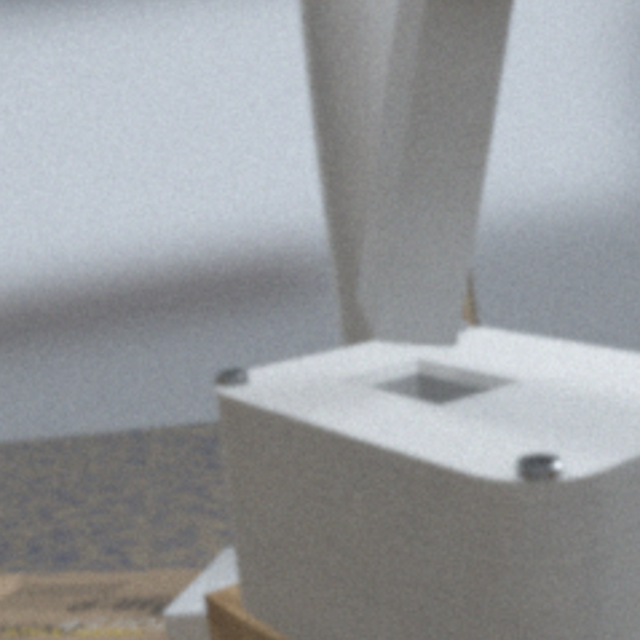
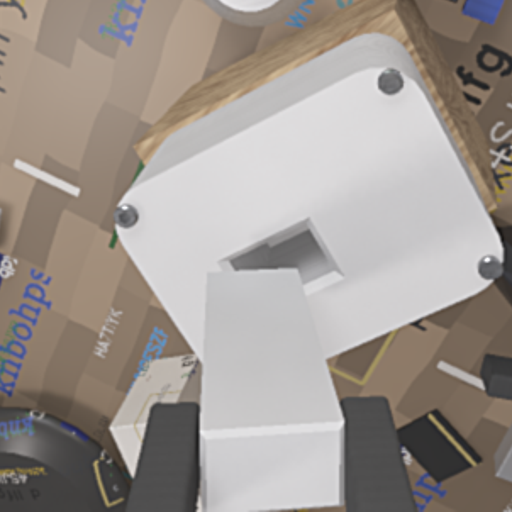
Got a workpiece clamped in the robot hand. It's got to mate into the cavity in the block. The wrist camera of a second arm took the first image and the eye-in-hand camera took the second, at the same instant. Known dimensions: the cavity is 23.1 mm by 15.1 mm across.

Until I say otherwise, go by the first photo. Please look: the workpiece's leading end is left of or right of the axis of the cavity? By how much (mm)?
left, 4 mm

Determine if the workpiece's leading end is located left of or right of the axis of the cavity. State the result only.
left

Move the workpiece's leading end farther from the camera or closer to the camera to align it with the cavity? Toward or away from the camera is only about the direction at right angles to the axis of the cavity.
closer

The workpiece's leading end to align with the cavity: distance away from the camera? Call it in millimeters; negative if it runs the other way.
-5

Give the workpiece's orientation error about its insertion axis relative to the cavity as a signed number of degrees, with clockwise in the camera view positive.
29°

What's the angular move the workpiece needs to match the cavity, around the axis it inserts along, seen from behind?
29 degrees counterclockwise

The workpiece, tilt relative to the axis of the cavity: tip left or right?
left

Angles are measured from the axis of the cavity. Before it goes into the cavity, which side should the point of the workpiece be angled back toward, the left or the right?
It should be angled back toward the right.

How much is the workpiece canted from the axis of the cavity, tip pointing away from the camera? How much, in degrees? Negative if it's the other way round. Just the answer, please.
+8

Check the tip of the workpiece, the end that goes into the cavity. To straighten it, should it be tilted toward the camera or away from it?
Toward the camera
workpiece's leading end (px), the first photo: (404, 323)
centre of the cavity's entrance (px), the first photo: (428, 380)
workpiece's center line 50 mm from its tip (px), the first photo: (446, 39)
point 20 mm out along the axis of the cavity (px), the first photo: (422, 265)
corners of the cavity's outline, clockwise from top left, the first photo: (352, 378), (417, 362), (506, 381), (440, 400)
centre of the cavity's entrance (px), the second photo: (280, 269)
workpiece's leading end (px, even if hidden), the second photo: (252, 296)
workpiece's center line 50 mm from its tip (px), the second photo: (265, 402)
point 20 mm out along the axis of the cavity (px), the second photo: (273, 313)
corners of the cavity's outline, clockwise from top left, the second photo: (227, 264), (306, 226), (334, 274), (256, 310)
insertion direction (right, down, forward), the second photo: [0.06, -0.29, 0.96]
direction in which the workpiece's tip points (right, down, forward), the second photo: [-0.11, -0.12, 0.99]
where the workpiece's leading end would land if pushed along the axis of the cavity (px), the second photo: (257, 277)
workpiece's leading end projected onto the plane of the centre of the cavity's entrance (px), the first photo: (407, 373)
